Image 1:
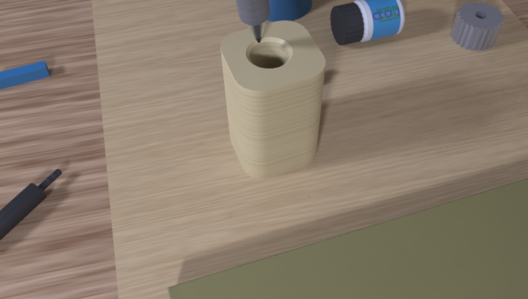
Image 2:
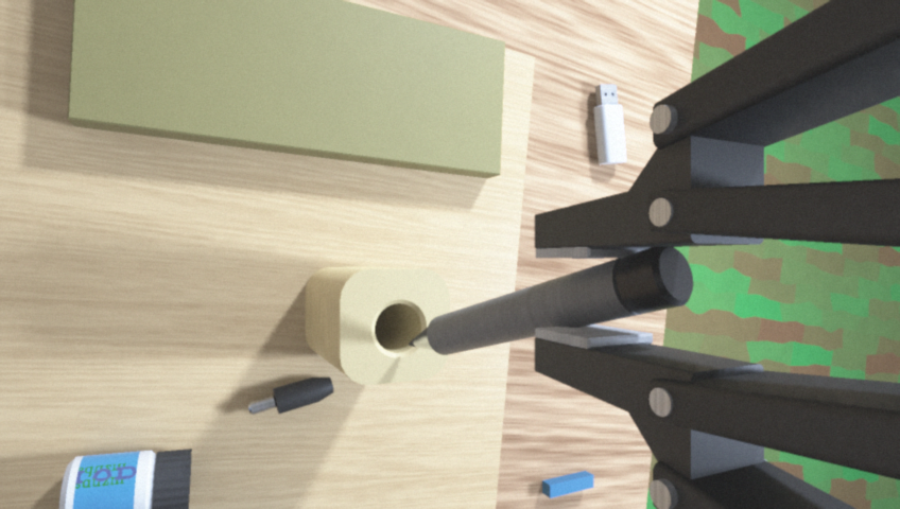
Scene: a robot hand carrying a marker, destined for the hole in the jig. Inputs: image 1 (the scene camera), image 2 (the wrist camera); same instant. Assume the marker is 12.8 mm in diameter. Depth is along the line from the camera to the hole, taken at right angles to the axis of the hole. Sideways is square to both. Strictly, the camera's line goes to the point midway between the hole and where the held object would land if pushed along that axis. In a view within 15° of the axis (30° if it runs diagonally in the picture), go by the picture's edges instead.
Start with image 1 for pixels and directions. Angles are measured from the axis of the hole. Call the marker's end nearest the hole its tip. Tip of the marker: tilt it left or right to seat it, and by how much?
Left by 3.9°
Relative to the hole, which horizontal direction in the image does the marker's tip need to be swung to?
Left
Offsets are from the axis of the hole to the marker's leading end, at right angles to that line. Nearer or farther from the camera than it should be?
farther
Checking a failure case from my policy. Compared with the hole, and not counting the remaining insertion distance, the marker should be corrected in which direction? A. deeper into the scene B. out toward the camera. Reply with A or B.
B
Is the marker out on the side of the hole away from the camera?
Yes
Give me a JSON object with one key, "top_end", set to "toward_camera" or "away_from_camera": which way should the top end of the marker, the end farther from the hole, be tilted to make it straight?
{"top_end": "away_from_camera"}
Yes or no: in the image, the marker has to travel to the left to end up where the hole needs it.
No
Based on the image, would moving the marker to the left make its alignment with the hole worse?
Yes
